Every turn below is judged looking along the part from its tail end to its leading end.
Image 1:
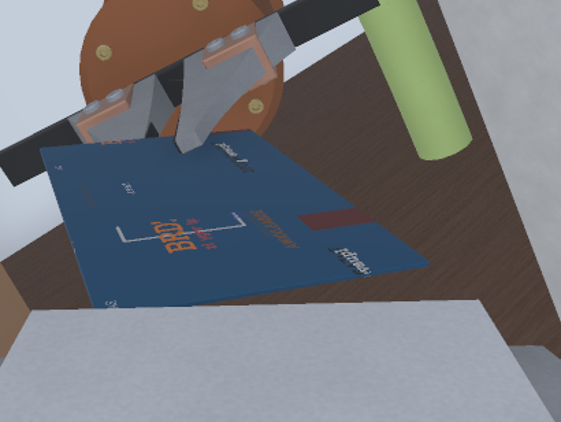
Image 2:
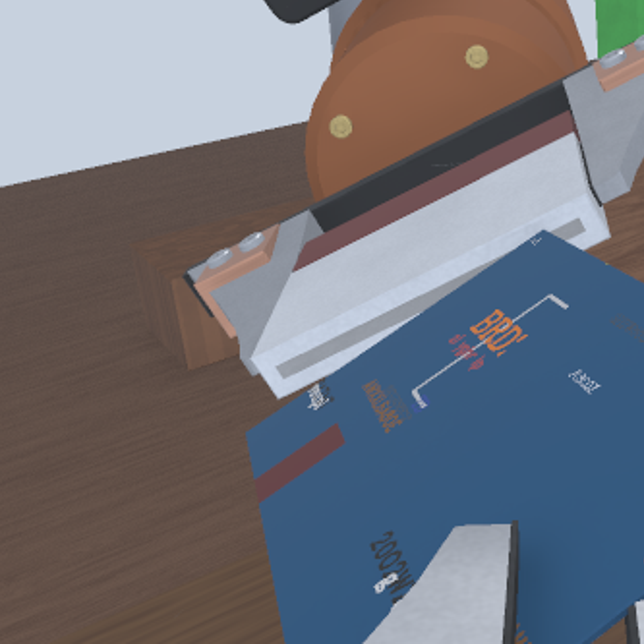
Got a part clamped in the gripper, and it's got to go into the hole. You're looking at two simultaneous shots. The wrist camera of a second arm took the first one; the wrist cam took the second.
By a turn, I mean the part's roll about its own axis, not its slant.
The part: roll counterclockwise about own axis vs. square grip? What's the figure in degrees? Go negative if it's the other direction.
29.2
